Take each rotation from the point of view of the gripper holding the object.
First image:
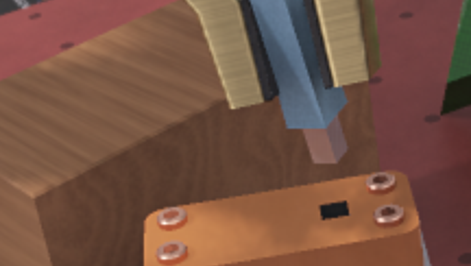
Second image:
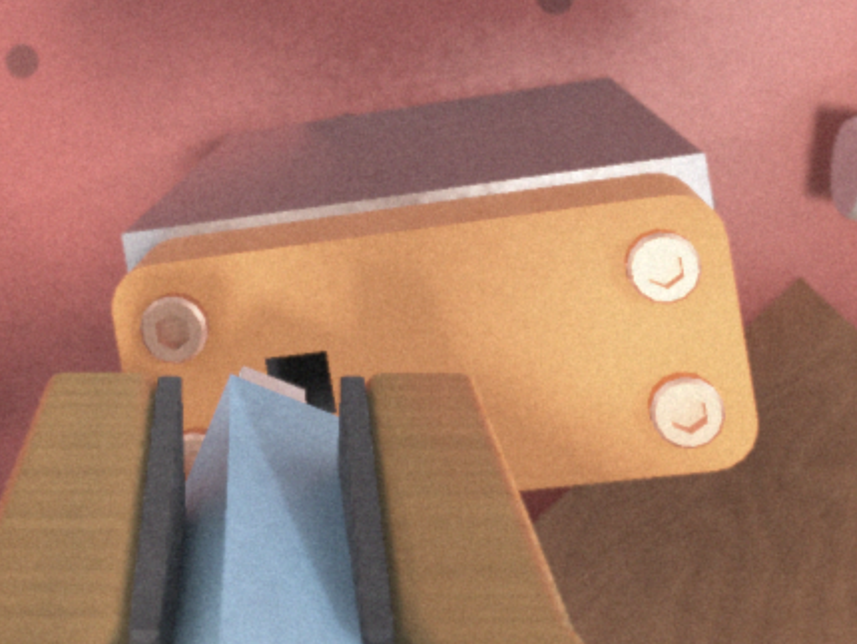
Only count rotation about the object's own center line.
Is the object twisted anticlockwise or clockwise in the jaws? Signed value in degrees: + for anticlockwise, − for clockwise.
-22.1
